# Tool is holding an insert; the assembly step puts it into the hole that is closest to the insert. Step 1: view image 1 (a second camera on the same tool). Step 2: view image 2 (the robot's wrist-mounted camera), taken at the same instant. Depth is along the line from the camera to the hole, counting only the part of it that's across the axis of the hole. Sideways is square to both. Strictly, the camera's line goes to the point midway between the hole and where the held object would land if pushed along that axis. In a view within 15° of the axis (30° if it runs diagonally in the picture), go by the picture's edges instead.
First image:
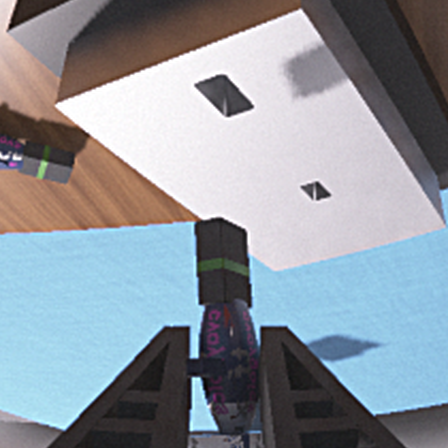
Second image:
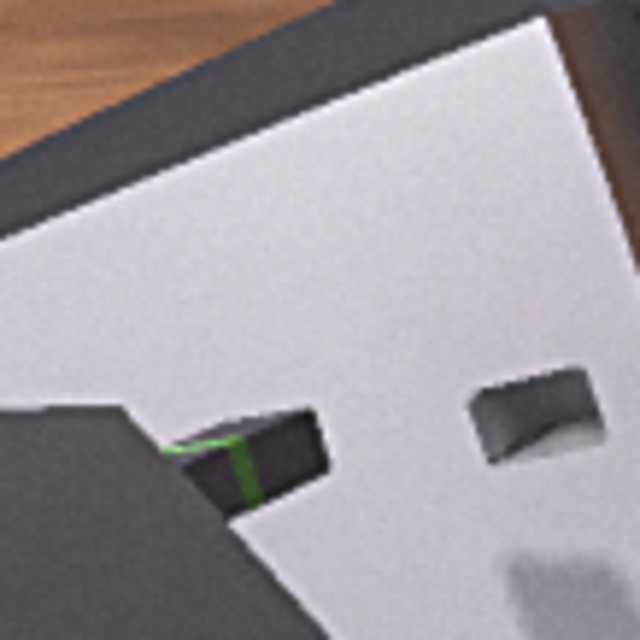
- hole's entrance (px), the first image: (224, 96)
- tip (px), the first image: (221, 225)
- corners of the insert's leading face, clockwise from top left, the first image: (194, 221), (219, 216), (246, 229), (222, 234)
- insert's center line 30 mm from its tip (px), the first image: (234, 417)
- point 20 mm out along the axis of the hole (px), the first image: (224, 208)
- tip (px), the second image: (280, 444)
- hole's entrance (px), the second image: (535, 418)
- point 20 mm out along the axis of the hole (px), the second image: (389, 513)
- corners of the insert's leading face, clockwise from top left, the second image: (228, 420), (313, 405), (334, 470), (248, 481)
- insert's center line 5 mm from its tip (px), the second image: (226, 469)
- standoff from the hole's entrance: 17.8 mm
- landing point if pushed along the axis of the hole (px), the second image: (416, 369)
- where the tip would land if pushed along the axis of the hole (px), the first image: (221, 132)
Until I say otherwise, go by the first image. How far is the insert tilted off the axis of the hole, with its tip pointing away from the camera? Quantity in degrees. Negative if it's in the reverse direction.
-9.2
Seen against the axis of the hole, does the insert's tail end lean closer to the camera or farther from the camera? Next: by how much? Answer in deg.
farther, 9.2°
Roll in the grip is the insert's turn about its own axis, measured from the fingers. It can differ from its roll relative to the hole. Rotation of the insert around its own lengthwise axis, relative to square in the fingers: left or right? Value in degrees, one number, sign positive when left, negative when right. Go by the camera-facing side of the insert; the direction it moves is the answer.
27.9
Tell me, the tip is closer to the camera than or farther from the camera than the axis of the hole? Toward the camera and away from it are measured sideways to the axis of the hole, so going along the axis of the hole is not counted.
farther
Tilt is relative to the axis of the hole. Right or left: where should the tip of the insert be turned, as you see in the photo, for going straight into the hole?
right
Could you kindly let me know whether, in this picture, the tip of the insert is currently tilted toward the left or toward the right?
The tip is tilted toward the left.
